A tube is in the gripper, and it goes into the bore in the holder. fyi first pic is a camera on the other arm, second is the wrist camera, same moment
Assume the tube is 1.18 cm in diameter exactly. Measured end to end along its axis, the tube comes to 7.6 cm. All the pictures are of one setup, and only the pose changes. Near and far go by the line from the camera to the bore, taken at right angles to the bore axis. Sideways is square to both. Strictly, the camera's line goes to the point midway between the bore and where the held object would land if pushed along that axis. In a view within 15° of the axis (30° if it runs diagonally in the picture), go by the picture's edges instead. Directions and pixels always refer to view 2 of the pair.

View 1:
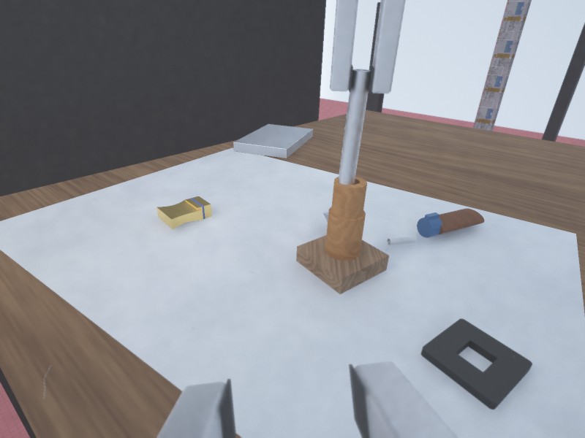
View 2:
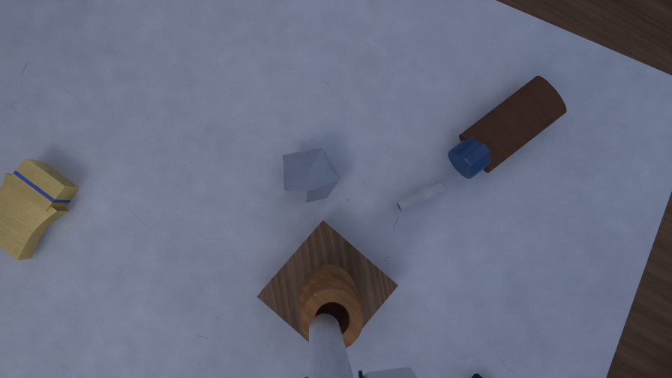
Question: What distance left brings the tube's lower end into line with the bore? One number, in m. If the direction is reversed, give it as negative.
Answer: -0.0030

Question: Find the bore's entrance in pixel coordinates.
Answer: (332, 320)

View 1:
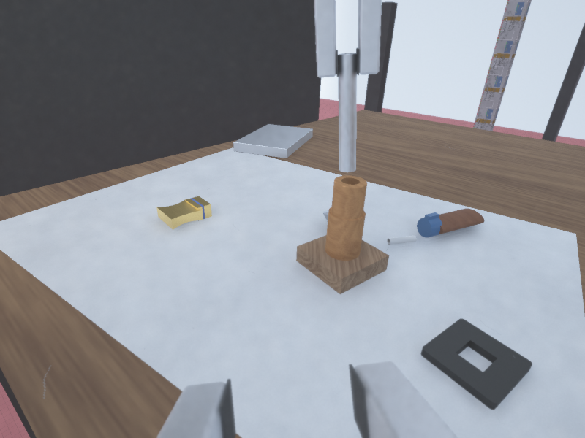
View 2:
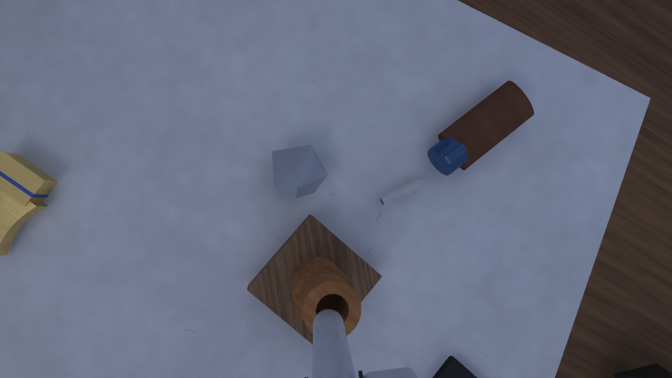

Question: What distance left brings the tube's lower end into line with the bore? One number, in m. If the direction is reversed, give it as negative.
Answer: -0.0040

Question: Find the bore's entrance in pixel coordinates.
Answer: (332, 310)

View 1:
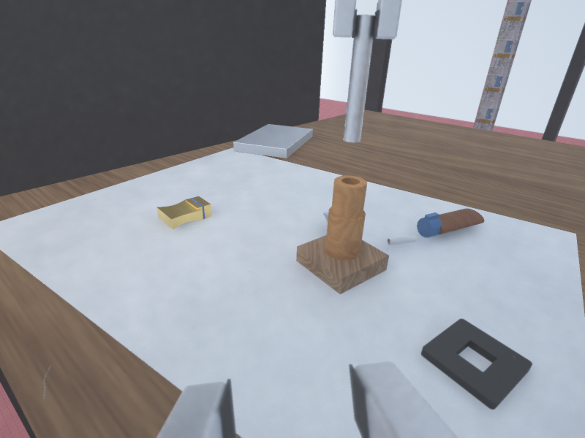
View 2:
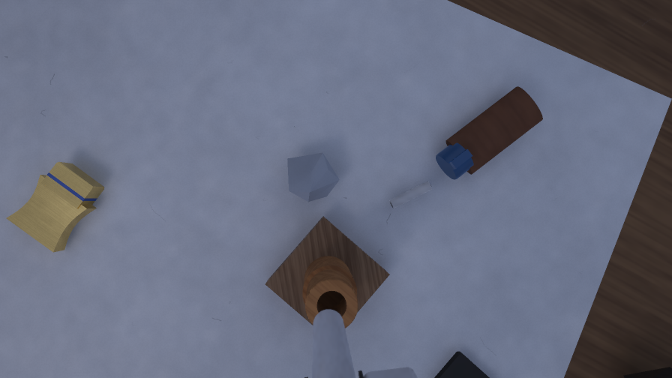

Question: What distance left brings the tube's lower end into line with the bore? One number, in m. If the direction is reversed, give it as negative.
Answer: -0.0025

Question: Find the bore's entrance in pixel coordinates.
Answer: (331, 305)

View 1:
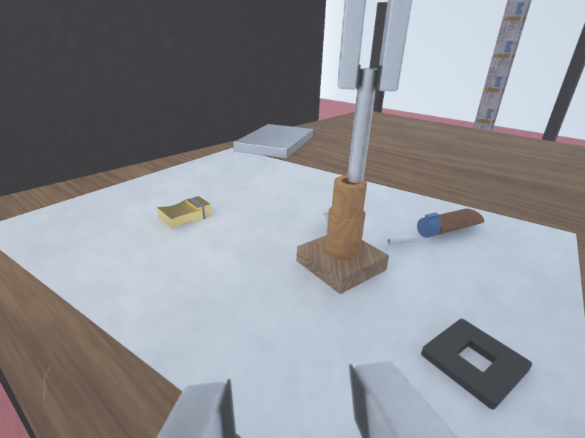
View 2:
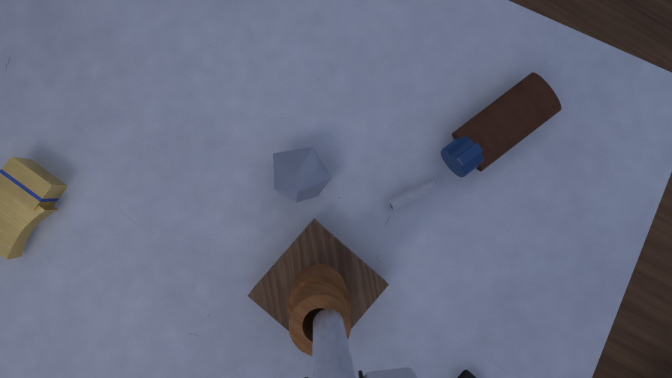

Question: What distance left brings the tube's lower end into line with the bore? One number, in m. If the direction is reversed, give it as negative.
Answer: +0.0032

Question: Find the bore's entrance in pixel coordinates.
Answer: (320, 325)
